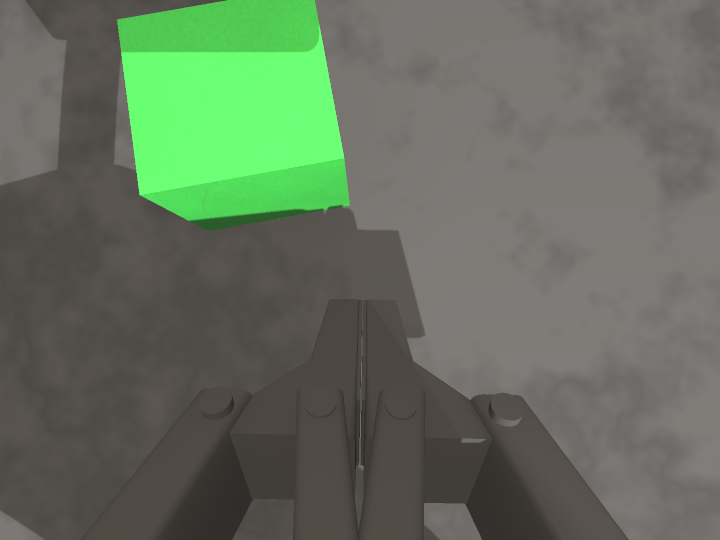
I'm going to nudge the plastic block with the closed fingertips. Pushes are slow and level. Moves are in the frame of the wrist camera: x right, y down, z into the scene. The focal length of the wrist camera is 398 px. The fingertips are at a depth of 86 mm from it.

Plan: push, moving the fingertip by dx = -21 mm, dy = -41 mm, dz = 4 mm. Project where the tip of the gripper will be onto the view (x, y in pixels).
[268, 152]

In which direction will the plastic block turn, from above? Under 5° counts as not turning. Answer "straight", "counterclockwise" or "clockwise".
straight

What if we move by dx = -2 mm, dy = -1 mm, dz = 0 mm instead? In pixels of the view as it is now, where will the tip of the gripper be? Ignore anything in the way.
[351, 332]

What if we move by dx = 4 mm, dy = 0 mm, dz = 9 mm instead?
[376, 329]

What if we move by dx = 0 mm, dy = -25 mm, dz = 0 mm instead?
[362, 220]
